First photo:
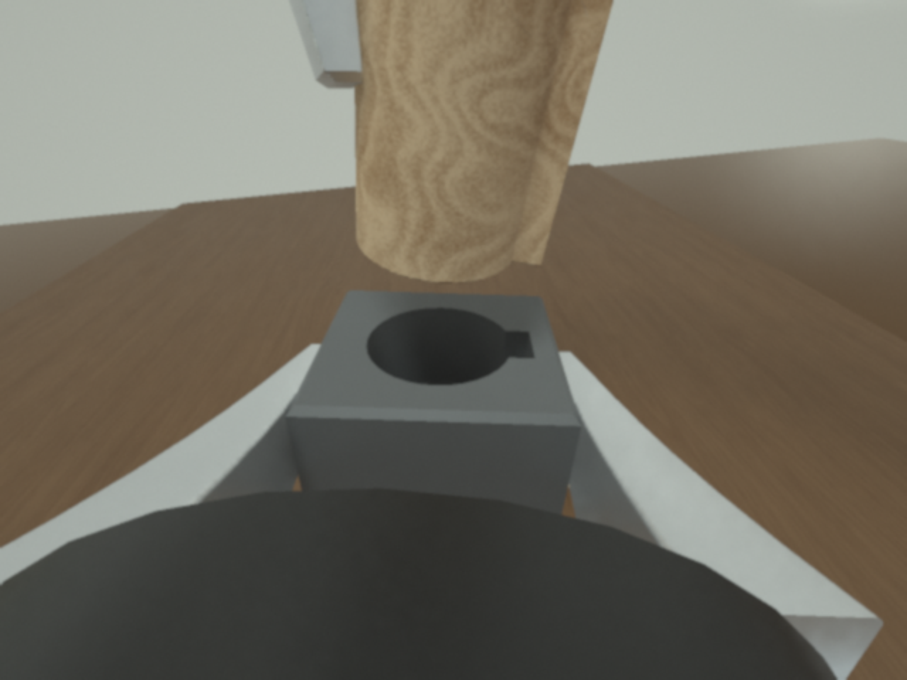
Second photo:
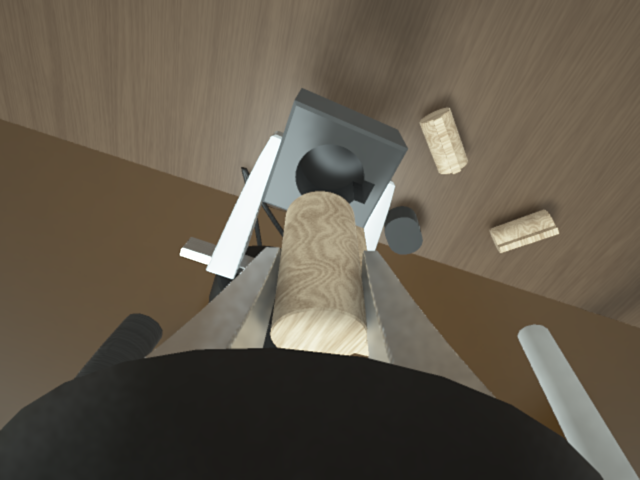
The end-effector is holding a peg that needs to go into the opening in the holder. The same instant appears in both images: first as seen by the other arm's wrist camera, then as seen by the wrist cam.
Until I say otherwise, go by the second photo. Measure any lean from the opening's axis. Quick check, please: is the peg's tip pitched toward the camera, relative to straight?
Yes

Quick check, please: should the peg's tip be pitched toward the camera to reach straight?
No

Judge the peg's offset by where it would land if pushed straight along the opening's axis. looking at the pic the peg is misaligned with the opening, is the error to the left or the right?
to the left

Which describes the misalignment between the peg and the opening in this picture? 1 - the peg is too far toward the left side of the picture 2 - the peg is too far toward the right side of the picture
1

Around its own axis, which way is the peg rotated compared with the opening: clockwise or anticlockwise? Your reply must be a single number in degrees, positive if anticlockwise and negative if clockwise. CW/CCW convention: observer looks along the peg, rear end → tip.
-3

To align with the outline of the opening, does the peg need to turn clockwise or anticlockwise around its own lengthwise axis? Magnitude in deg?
3 deg anticlockwise

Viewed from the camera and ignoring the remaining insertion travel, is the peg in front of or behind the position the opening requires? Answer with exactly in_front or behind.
behind

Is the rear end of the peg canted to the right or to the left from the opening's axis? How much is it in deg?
3 deg right

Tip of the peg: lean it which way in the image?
Right
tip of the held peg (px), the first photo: (436,241)
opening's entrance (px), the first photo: (439,341)
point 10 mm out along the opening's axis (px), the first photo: (439,305)
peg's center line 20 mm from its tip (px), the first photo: (447,136)
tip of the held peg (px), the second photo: (320,219)
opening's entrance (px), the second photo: (329,178)
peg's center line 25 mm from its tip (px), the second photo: (319,259)
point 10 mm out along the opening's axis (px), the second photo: (329,186)
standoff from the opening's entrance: 28.5 mm
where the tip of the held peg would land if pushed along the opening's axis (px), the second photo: (323,192)
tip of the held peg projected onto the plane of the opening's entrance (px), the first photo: (436,360)
